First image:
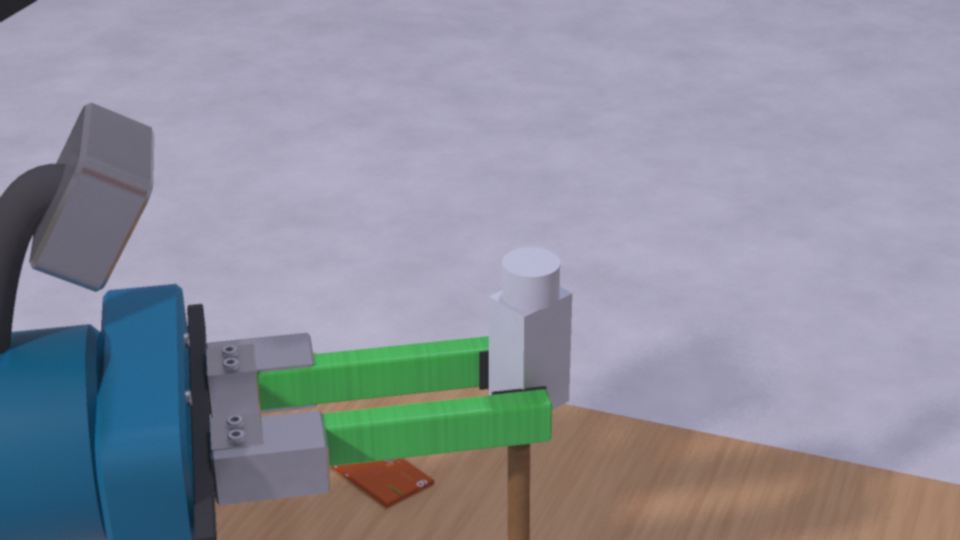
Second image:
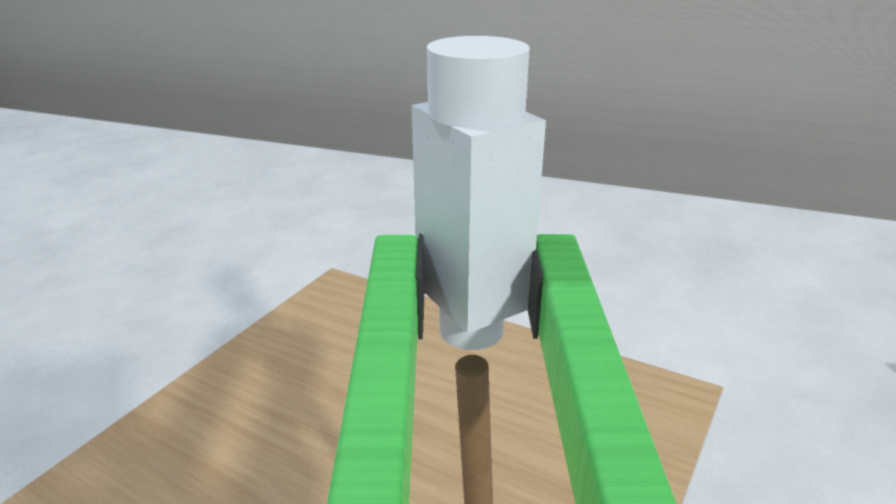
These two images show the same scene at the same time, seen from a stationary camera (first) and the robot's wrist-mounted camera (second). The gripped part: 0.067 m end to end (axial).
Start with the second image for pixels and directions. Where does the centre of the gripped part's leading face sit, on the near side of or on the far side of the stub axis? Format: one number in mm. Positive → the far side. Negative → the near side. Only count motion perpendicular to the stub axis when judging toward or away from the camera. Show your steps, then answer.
The second image: bottom at (471, 330), stub at (471, 363)
The first image: bottom at (528, 425), stub at (518, 442)
Let g be the gap along the axis, d the offset away from the second image's camera, and s the offset to the right in the second image
s ≈ 0.3 mm
In the second image it looks 7.7 mm out along the axis: 0.77 g + 0.64 d = 7.7
In the first image it looks 3.6 mm across the axis (right is positive): 0.98 d + 0.19 s = 3.6
Solving: g = 7.0 mm, d = 3.6 mm
Answer: 3.6
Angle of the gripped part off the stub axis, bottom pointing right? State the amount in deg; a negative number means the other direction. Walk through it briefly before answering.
Bottom at (471, 330)
50 mm back along its center line: (476, 132)
If it were straight, that would be at (461, 132)
The difference has a component of 14.2 px right
At about 4.94 px/mm, that's 14.2 / 4.94 = 2.9 mm
Its back end leans asin(2.9 / 50) = 3° that way, so its bottom points left
Answer: -3
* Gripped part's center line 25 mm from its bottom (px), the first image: (529, 366)
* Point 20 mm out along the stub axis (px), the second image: (468, 294)
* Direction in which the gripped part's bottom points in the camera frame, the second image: [0.00, 0.87, 0.50]
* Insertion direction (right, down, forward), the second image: [0.06, 0.87, 0.50]
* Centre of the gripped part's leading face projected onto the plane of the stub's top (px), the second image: (472, 353)
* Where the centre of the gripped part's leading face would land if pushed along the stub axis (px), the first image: (528, 442)
